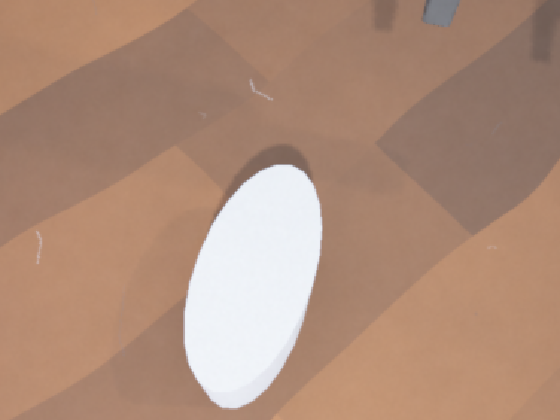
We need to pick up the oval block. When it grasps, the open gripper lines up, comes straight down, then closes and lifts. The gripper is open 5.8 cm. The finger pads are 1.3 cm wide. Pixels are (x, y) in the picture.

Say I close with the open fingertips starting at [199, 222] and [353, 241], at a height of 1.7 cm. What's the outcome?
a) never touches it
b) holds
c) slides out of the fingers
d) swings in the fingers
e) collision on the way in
b
